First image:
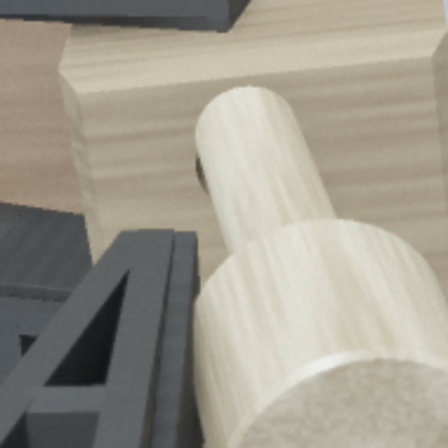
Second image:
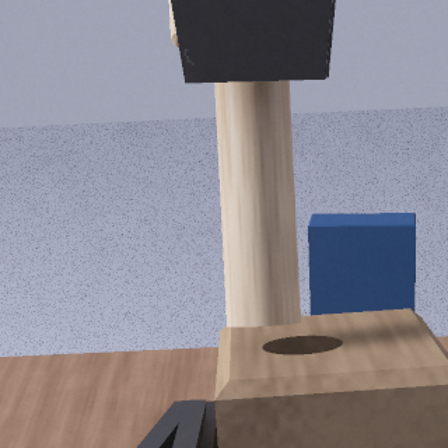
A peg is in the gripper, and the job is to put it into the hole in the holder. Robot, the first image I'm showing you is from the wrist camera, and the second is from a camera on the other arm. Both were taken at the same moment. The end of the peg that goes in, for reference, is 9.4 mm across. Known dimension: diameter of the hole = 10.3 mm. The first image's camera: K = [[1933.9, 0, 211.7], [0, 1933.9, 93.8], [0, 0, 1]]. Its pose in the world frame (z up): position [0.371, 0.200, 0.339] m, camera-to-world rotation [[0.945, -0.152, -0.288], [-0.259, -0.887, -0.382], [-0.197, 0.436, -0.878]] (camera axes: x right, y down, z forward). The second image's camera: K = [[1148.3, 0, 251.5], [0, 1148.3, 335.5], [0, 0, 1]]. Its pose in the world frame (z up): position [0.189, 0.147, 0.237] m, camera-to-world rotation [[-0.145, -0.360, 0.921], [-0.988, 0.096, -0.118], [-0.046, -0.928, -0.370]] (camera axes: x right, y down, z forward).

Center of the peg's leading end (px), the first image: [246, 133]
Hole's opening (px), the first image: [250, 165]
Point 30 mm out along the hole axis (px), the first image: [240, 332]
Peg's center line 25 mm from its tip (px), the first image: [292, 265]
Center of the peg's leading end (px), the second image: [264, 324]
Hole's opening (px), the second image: [302, 344]
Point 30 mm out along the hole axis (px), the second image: [287, 104]
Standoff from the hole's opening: 2.9 mm
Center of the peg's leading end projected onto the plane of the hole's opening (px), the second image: [265, 346]
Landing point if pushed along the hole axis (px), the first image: [247, 120]
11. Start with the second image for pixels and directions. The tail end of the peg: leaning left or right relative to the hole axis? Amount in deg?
1 deg right
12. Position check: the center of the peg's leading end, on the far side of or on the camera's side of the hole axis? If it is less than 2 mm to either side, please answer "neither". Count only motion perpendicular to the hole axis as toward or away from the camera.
neither
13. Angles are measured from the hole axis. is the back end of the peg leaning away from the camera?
yes
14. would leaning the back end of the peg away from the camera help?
no
